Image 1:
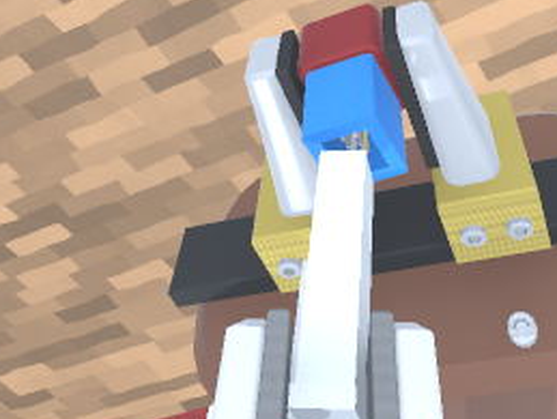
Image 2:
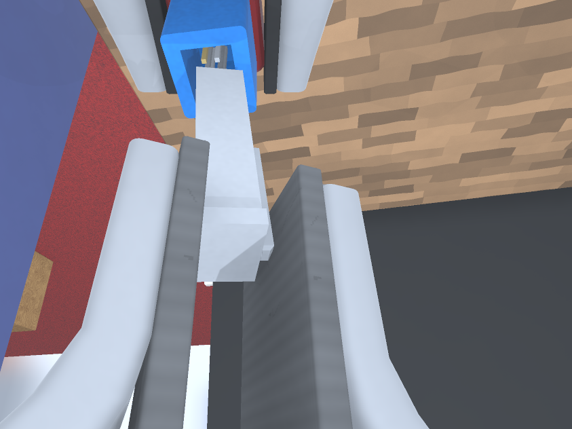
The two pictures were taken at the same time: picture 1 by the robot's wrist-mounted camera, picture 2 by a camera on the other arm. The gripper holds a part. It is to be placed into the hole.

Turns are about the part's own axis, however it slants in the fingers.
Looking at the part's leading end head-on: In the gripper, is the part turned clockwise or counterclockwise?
clockwise
